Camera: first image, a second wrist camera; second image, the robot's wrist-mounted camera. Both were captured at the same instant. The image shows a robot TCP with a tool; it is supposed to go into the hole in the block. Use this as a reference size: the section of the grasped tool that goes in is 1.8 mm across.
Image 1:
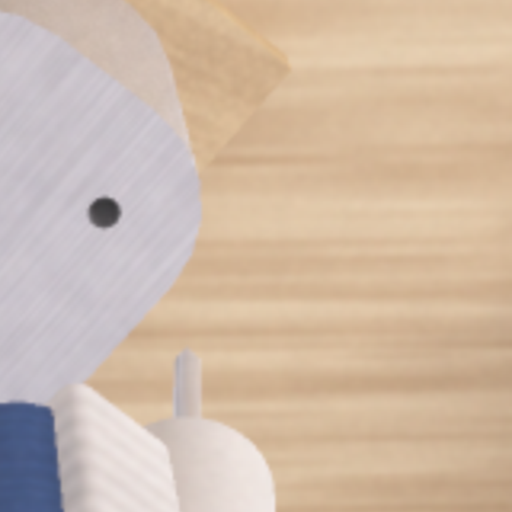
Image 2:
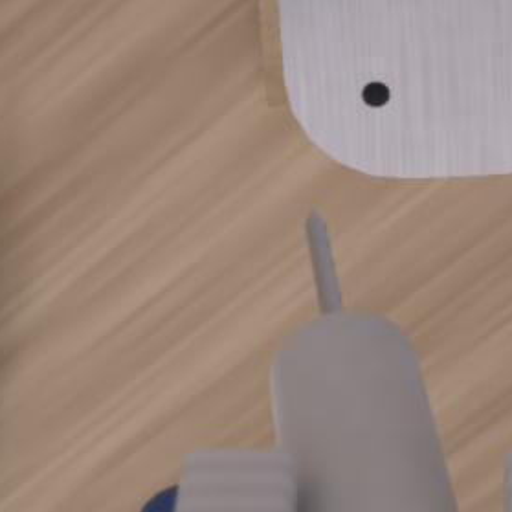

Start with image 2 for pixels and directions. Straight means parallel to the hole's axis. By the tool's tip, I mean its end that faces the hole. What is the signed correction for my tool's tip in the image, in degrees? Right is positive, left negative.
8°
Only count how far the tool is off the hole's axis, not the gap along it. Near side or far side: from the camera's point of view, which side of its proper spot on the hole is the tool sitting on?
Far side
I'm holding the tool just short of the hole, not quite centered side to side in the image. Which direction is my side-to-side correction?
Rightward.
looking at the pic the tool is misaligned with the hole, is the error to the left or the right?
to the left
